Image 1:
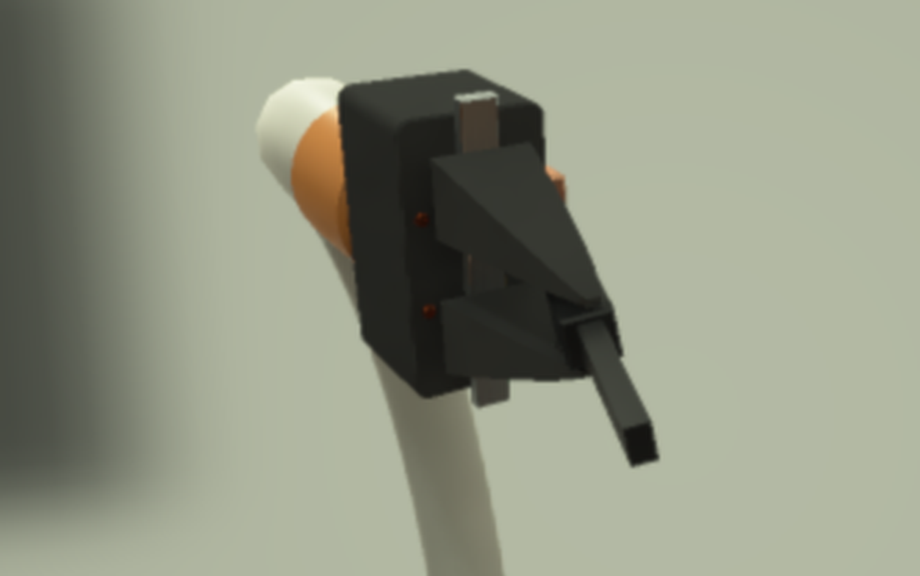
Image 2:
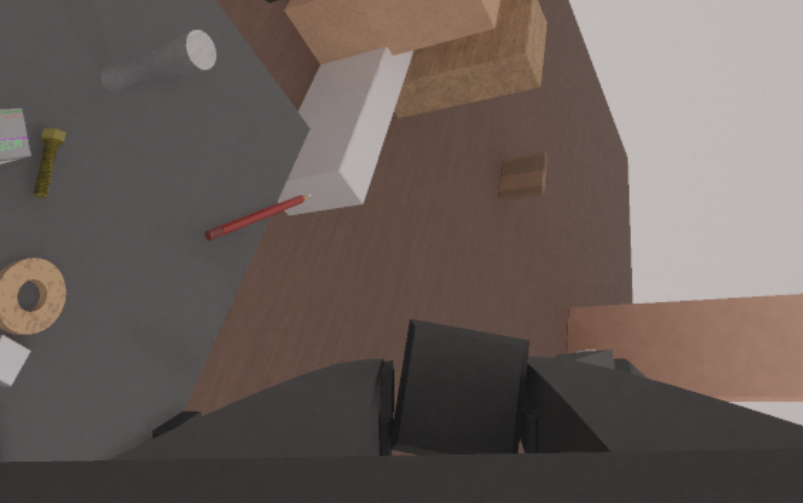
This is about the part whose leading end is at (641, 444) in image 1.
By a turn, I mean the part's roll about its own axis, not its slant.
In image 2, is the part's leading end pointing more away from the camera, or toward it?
away
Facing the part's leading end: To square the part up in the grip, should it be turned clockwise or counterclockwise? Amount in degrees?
11.0° clockwise
